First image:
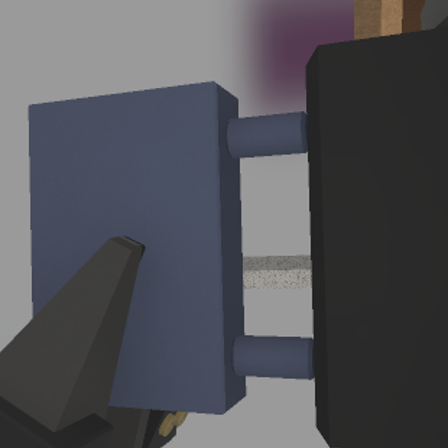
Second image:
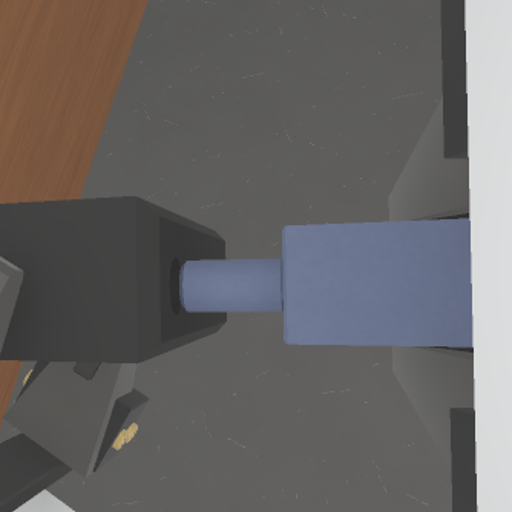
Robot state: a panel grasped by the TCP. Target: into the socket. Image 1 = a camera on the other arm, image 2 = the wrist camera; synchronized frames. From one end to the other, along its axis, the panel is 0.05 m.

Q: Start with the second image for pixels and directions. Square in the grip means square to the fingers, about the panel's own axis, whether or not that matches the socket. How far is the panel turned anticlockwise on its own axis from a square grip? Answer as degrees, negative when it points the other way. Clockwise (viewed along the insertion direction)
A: 0
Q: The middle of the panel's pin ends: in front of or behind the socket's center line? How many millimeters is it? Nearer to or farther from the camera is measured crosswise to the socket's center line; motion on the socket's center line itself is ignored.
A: 0.0 mm
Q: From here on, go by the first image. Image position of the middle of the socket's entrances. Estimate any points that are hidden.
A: [317, 244]
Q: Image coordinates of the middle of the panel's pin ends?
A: [311, 244]
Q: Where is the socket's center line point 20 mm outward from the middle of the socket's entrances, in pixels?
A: [201, 247]
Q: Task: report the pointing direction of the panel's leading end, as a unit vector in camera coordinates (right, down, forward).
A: [0.91, -0.03, -0.40]
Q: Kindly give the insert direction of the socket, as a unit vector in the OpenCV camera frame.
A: [0.91, -0.03, -0.40]
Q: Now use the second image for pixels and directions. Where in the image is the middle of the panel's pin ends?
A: [207, 285]
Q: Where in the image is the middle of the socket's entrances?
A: [200, 286]
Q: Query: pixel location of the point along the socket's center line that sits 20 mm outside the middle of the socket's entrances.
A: [333, 284]
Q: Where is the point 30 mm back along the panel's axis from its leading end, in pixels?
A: [414, 283]
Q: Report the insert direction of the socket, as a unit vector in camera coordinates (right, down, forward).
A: [-0.94, 0.02, 0.35]
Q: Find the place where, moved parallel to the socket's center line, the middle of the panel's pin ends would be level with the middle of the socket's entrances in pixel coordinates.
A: [200, 286]
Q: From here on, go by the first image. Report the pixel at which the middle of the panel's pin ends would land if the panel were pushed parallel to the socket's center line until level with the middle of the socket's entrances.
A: [317, 244]
